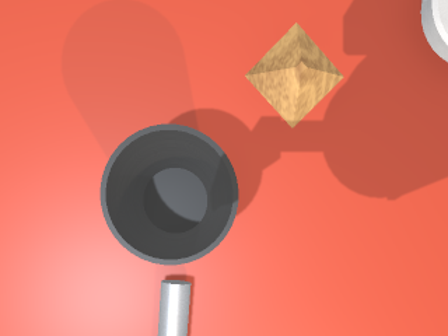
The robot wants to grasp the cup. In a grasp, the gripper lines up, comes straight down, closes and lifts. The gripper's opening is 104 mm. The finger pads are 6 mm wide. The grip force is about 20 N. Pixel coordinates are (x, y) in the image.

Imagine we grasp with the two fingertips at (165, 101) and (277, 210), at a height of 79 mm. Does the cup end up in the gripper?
No.
